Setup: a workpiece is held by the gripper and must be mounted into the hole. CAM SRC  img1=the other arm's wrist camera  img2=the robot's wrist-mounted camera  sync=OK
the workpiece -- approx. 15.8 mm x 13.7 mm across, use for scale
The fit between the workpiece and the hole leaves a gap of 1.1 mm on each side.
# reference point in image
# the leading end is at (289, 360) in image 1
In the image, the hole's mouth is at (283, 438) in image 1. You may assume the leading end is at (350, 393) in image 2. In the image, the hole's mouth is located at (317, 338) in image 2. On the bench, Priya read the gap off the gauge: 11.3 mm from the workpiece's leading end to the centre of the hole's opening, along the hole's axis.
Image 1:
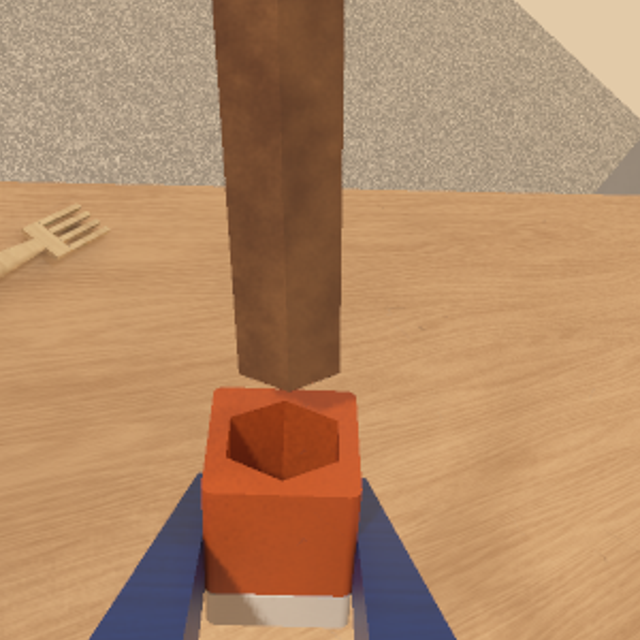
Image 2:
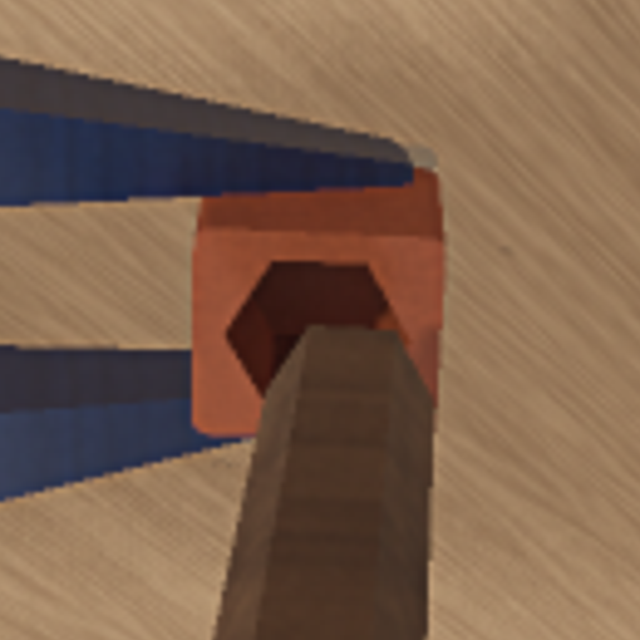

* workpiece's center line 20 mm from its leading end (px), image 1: (286, 233)
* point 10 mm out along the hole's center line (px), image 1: (285, 382)
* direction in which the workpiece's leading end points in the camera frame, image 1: [0.00, 0.76, 0.65]
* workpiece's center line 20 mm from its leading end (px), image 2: (339, 481)
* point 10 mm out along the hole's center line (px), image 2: (315, 381)
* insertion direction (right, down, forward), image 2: [-0.03, -0.50, 0.86]
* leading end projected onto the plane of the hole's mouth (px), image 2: (350, 344)
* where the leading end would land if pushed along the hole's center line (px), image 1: (287, 424)
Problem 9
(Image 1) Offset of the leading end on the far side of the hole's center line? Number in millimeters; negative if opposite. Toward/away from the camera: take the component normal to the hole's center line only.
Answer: 3
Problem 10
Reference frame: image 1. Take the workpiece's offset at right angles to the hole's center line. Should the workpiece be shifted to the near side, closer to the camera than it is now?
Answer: Yes
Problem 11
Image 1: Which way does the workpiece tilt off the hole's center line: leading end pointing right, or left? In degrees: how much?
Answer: 3° right
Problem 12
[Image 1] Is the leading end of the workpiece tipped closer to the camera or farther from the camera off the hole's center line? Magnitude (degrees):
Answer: 3° farther
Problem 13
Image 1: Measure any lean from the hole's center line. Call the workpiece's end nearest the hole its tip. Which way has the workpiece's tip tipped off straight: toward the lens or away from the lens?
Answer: Away from the lens, by 3°.
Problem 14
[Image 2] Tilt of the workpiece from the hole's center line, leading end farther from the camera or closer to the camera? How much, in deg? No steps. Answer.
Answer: 3° farther
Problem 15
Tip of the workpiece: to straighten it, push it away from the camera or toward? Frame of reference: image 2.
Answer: Toward
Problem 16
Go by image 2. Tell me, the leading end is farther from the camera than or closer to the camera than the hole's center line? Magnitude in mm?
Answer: 1 mm farther
